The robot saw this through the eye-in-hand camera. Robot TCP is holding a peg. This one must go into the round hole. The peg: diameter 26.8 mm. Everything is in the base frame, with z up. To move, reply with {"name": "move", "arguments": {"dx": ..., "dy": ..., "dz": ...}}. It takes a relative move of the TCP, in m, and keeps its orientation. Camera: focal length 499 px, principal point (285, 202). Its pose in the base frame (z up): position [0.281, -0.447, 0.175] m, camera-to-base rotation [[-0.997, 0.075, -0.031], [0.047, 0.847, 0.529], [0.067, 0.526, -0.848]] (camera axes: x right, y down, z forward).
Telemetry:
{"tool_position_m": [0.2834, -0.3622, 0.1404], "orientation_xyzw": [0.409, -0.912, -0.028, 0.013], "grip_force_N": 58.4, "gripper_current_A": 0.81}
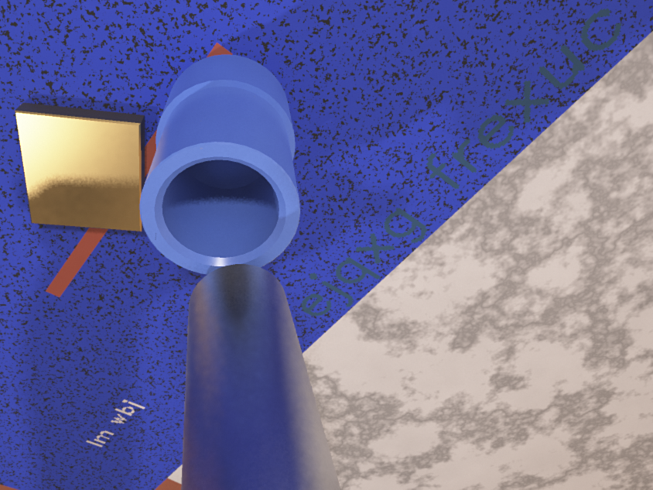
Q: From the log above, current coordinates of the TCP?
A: [0.2834, -0.3622, 0.1404]

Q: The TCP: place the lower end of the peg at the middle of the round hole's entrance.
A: {"name": "move", "arguments": {"dx": 0.0019, "dy": -0.0267, "dz": -0.0056}}
